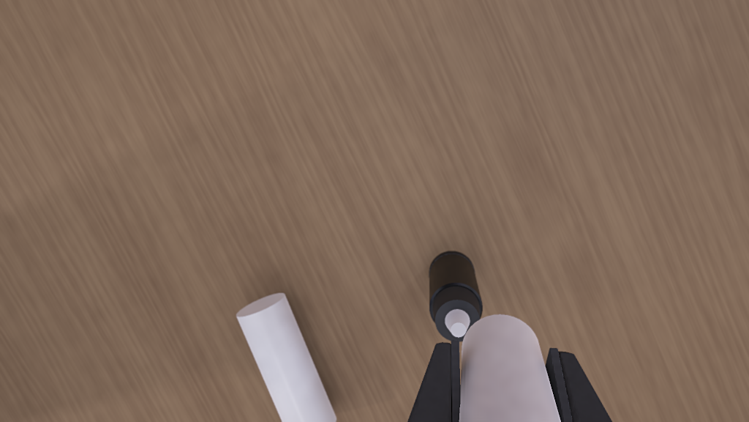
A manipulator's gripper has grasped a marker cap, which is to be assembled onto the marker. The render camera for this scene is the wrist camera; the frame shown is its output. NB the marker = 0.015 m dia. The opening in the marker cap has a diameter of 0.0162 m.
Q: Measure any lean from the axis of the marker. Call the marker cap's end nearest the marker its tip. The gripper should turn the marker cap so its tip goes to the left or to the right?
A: So the tip goes to the left.
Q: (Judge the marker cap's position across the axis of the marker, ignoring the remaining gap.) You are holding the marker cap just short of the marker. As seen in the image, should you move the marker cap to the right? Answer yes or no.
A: No
